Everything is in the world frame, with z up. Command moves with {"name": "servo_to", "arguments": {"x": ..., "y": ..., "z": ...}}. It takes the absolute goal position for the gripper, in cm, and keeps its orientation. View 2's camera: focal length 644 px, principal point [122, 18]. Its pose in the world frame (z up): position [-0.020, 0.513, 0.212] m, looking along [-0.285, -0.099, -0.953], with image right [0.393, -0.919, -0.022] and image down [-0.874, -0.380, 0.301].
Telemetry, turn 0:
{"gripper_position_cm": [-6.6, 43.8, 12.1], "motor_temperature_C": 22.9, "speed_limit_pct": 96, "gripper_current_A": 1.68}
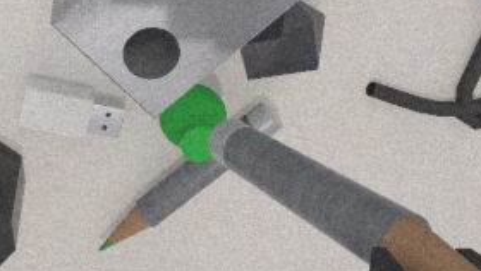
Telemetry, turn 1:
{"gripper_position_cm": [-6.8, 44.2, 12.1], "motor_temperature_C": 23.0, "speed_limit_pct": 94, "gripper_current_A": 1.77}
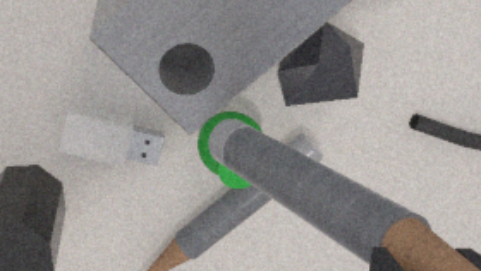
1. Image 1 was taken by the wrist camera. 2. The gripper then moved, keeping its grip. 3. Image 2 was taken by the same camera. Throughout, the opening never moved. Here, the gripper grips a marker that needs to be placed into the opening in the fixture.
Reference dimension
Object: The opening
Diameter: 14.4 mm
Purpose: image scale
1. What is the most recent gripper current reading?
1.77 A

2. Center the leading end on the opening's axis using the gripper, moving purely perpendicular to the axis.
{"name": "servo_to", "arguments": {"x": -5.5, "y": 45.9, "z": 12.1}}

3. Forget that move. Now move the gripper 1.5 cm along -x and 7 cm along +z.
{"name": "servo_to", "arguments": {"x": -8.3, "y": 44.2, "z": 19.1}}
